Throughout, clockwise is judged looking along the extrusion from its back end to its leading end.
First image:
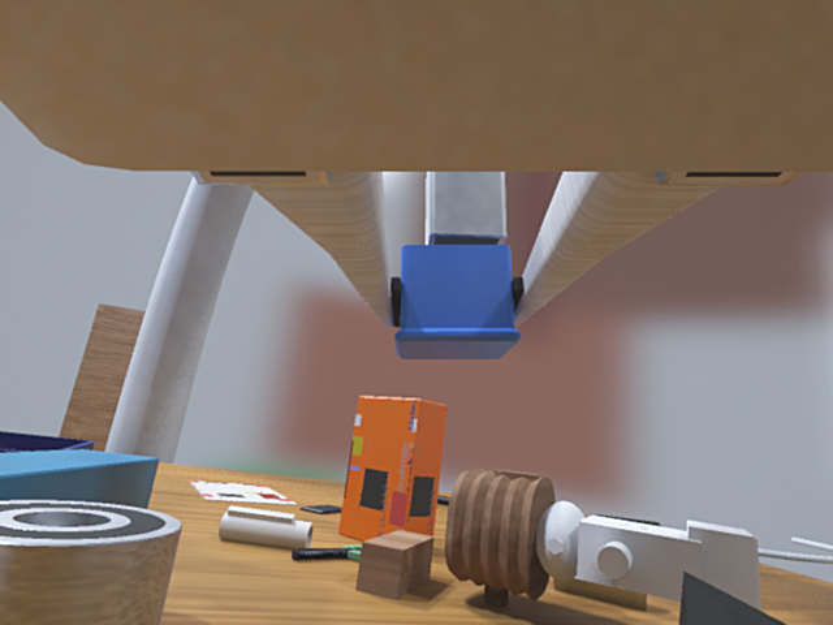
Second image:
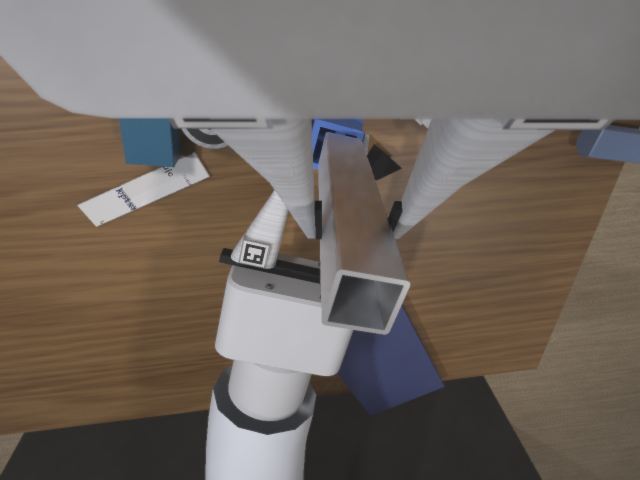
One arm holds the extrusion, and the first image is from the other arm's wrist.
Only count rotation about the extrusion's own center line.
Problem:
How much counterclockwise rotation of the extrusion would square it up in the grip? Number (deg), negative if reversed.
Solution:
13
